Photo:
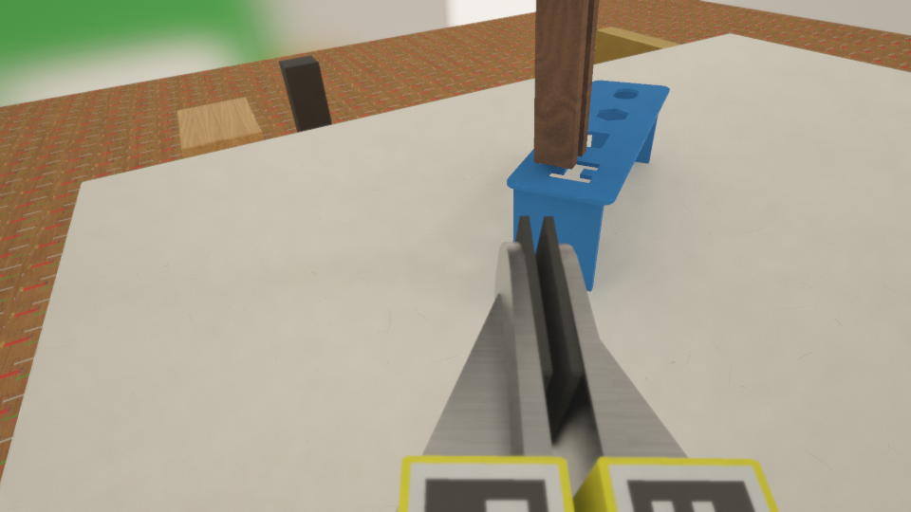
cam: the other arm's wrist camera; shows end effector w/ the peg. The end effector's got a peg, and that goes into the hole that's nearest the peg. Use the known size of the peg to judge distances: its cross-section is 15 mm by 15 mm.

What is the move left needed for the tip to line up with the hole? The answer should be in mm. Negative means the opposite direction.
-5.4
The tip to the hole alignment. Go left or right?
Right
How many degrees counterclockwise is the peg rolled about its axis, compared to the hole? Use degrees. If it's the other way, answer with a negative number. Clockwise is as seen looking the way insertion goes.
-3
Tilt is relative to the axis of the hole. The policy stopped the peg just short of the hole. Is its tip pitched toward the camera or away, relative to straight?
Its tip is pitched away from the camera.
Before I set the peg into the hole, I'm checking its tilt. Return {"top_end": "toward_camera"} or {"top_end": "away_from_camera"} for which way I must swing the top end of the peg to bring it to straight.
{"top_end": "away_from_camera"}
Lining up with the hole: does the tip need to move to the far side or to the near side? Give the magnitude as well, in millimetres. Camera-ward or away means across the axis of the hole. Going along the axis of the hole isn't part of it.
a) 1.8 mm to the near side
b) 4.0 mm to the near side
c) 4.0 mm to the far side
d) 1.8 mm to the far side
b
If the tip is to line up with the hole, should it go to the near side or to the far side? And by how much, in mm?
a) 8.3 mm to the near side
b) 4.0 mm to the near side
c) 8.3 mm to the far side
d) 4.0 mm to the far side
b
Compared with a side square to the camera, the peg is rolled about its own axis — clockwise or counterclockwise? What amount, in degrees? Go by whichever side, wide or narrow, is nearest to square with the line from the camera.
Clockwise, 20°
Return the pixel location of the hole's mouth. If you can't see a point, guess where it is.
(573, 170)
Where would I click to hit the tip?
(560, 157)
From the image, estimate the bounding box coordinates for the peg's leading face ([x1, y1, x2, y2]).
[535, 145, 584, 170]
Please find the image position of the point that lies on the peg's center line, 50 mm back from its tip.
(567, 14)
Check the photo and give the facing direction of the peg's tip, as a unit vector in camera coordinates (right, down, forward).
[0.09, 0.77, 0.63]
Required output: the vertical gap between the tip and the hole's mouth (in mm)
3.0 mm
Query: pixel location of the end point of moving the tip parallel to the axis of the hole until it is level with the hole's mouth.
(559, 164)
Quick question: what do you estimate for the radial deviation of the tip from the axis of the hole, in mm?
6.7 mm
